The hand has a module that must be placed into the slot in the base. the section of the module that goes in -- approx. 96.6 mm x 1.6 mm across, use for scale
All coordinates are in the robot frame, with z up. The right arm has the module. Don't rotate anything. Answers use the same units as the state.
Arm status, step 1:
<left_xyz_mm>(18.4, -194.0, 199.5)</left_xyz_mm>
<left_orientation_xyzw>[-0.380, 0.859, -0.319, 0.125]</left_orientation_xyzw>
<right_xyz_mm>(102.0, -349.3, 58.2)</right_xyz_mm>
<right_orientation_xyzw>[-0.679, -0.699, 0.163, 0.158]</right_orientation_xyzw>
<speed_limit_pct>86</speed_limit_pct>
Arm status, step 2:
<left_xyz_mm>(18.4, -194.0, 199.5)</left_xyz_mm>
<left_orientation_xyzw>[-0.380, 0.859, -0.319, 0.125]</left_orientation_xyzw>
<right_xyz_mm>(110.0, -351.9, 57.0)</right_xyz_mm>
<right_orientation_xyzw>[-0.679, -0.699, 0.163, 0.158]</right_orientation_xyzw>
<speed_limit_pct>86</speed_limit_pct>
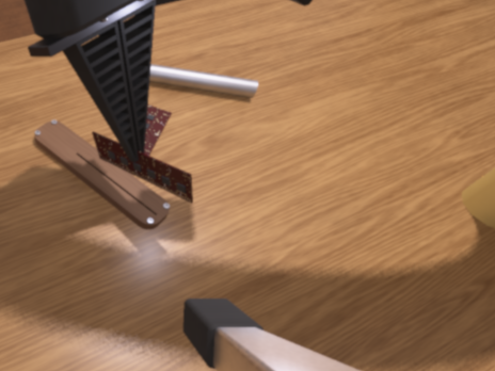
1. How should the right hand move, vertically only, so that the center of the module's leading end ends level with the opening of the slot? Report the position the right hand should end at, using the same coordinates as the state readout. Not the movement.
(110.0, -351.9, 30.7)
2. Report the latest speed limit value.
86%
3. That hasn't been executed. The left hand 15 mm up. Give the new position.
(18.4, -194.0, 214.5)
